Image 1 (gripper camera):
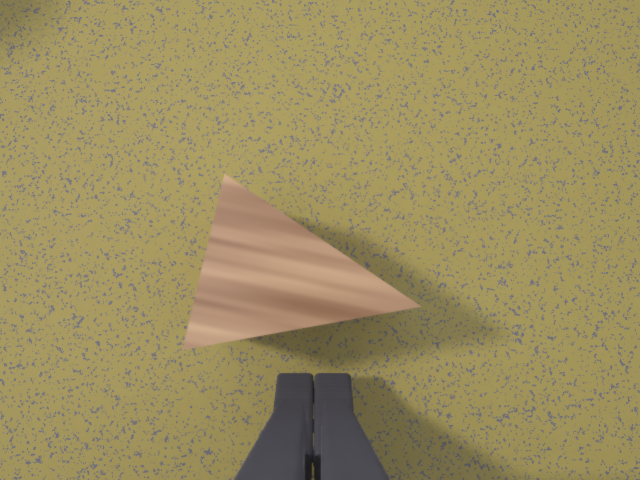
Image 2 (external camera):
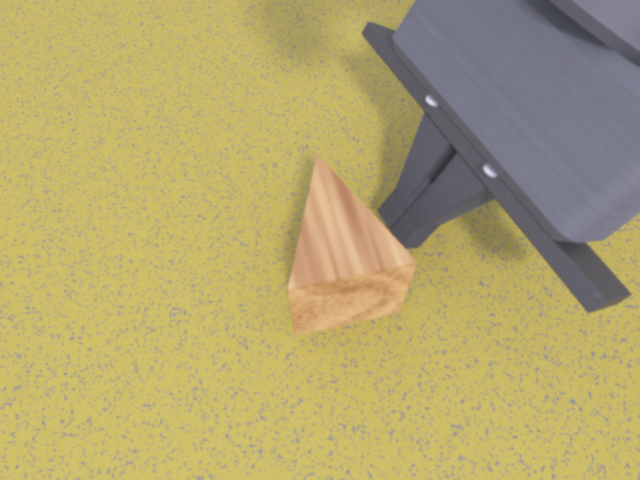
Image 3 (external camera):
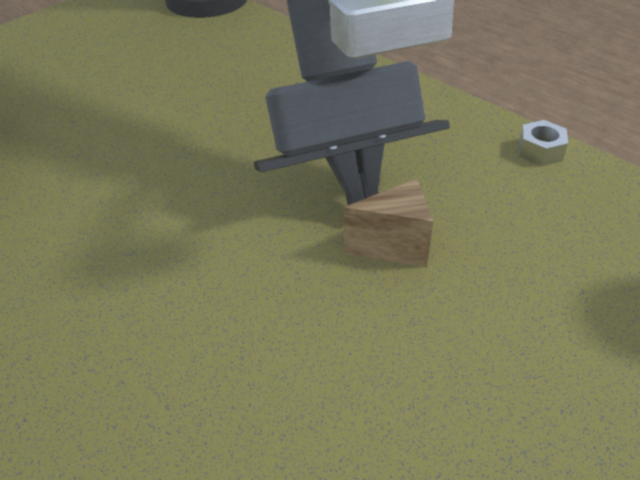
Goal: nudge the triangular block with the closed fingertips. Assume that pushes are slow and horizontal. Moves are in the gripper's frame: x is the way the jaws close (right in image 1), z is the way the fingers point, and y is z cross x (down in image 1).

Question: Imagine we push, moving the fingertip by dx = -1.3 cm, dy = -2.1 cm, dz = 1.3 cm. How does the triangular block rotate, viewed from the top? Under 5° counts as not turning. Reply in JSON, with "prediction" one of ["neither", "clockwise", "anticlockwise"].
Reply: {"prediction": "clockwise"}

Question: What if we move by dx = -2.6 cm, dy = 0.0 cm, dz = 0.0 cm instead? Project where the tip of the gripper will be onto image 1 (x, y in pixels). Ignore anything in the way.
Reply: (225, 386)
